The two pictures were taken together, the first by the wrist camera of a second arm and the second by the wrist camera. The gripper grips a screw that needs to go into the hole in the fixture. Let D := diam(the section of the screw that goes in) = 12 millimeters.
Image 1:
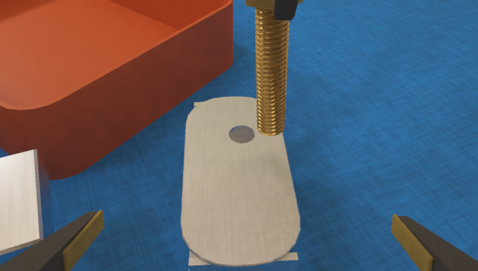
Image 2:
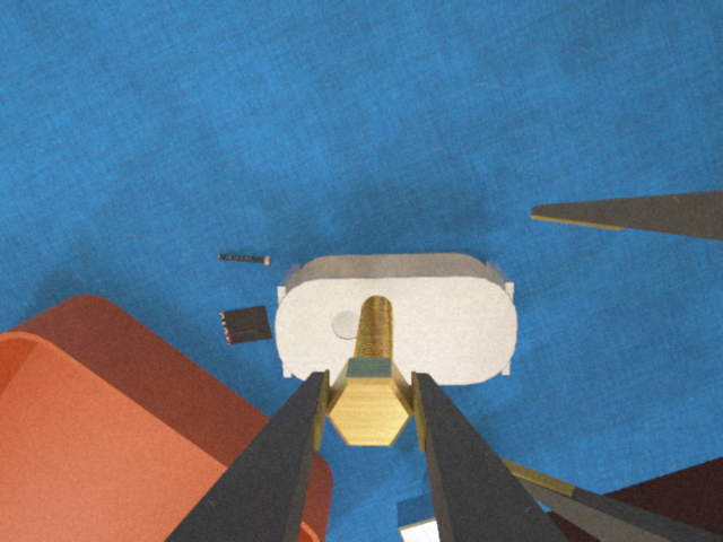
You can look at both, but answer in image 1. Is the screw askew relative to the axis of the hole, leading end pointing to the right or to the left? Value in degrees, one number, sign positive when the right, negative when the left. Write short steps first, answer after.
Leading end at (270, 127)
50 mm back along its center line: (272, 17)
If it were straight, that would be at (279, 18)
The difference has a component of 6.6 px to the left
At about 2.92 px/mm, that's 6.6 / 2.92 = 2.3 mm
Its rear end leans asin(2.3 / 50) = 3° that way, so its leading end points to the right
So: 3

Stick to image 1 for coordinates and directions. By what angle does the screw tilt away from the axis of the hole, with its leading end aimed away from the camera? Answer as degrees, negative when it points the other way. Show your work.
If it were straight, the screw would be seen about 48° from end-on
It's seen about 49° from end-on
Its rear end leans 49 - 48 = 1° further from the camera, so its leading end points nearer to the camera
So: -1

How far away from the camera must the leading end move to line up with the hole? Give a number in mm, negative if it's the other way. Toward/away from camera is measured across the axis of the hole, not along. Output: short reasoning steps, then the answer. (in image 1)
Image 1: leading end at (270, 127), hole at (241, 134)
Image 2: leading end at (377, 309), hole at (347, 325)
Let g be the gap along the axis, d the offset away from image 1's camera, and s the offset to the right in image 1
s ≈ 12.7 mm
In image 1 it looks 2.9 mm out along the axis: 0.73 g + 0.68 d - 0.03 s = 2.9
In image 2 it looks 9.6 mm across the axis (right is positive): -1.0 d - 0.08 s = 9.6
Solving: g = 14.4 mm, d = -10.6 mm
So: 10.6
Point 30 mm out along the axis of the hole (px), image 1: (242, 81)
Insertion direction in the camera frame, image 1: [-0.01, 0.74, 0.68]
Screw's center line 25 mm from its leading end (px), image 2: (374, 338)
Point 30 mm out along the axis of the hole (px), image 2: (342, 356)
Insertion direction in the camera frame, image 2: [0.03, -0.25, 0.97]
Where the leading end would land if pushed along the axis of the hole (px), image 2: (377, 297)
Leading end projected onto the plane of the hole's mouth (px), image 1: (268, 151)

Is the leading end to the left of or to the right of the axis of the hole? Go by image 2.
Right

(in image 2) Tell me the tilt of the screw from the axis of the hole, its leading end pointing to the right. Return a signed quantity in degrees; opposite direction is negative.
1
